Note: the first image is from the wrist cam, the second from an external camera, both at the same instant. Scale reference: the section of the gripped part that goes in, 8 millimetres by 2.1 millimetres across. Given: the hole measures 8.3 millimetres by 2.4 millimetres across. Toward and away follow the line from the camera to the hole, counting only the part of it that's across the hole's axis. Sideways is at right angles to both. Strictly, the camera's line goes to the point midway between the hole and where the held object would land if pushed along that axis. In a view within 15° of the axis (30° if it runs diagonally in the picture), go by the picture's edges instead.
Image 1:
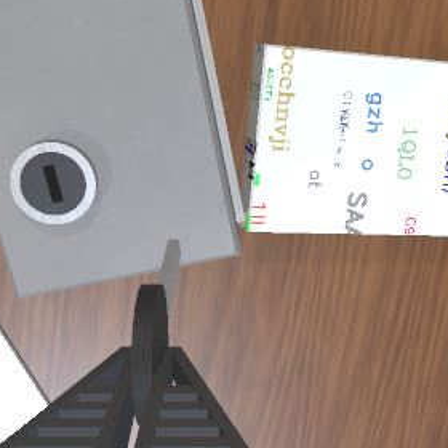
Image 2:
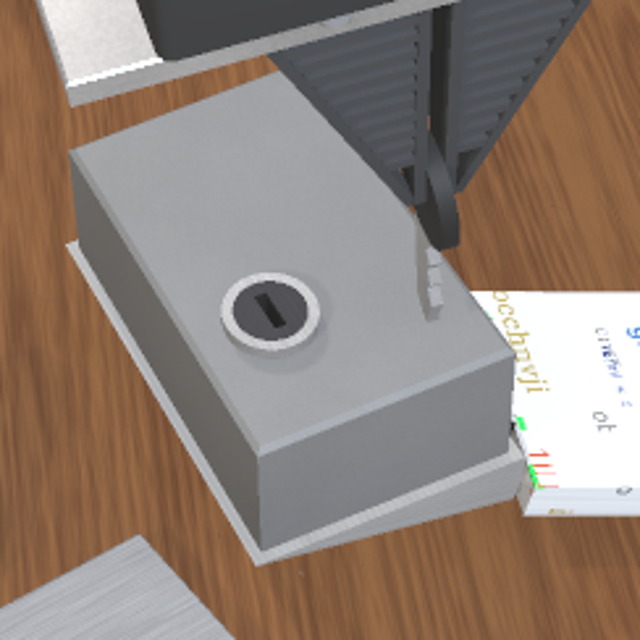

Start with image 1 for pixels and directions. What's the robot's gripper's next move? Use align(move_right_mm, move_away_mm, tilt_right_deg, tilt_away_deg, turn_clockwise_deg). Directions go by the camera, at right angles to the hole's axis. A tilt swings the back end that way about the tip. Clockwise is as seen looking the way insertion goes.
align(-28.9, -3.2, 2, -5, -10)
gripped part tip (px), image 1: (175, 250)
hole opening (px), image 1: (53, 183)
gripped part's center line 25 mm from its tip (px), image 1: (162, 304)
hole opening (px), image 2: (270, 310)
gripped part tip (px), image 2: (430, 315)
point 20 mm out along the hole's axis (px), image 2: (268, 244)
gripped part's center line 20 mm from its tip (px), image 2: (429, 255)
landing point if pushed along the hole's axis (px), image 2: (429, 336)
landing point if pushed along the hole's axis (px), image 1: (176, 241)
